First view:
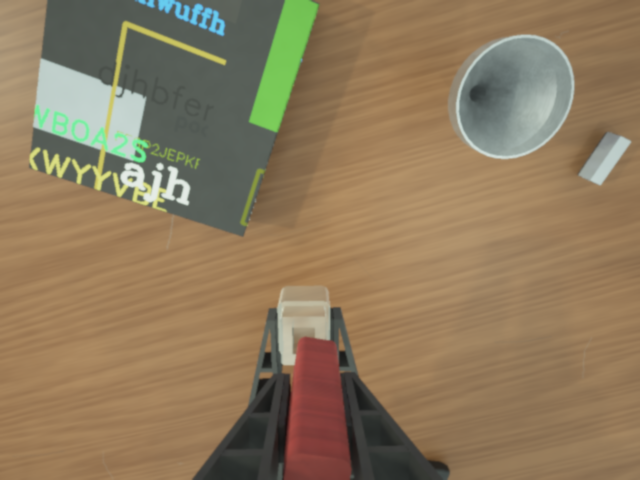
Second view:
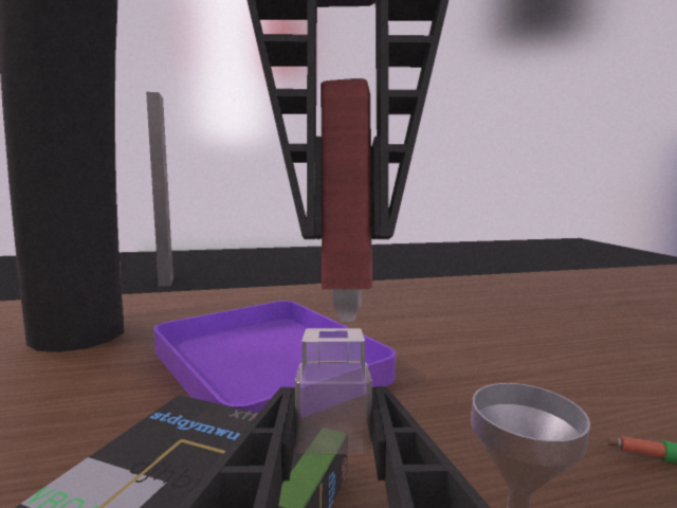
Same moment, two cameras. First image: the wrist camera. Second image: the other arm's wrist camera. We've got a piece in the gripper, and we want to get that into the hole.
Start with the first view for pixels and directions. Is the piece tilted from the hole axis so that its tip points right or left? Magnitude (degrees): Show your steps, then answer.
Tip at (315, 346)
50 mm back along its center line: (315, 467)
If it were straight, that would be at (316, 477)
The difference has a component of 1.6 px left
At about 5.57 px/mm, that's 1.6 / 5.57 = 0.3 mm
Its back end leans asin(0.3 / 50) = 0° that way
Final answer: 0°
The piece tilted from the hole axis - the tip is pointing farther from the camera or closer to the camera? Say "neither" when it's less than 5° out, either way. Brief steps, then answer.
Tip at (315, 346)
50 mm back along its center line: (315, 467)
If it were straight, that would be at (316, 477)
The difference has a component of 9.7 px closer to the camera
At about 4.76 px/mm, that's 9.7 / 4.76 = 2.0 mm
Its back end leans asin(2.0 / 50) = 2° that way, so its tip points farther from the camera
Final answer: neither
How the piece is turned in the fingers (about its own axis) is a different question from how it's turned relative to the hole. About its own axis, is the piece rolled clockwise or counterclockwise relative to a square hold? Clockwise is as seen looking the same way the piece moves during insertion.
Clockwise
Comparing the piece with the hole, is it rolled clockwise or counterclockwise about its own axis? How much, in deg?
10° clockwise
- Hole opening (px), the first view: (303, 340)
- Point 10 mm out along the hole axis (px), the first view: (302, 357)
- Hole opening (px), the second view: (333, 334)
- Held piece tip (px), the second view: (348, 320)
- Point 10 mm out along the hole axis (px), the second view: (333, 291)
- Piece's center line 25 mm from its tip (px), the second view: (347, 214)
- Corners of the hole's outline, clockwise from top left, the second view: (319, 331), (347, 330), (348, 338), (318, 338)
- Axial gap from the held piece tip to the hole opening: 3.3 mm
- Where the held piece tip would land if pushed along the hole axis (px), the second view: (348, 334)
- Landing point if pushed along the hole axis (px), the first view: (314, 341)
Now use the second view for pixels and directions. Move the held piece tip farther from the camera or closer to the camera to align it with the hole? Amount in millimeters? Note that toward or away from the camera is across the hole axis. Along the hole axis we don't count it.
0.3 mm farther
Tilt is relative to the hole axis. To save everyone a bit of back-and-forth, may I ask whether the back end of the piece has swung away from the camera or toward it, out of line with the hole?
Away
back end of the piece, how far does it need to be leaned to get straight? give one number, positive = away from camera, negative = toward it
-2°
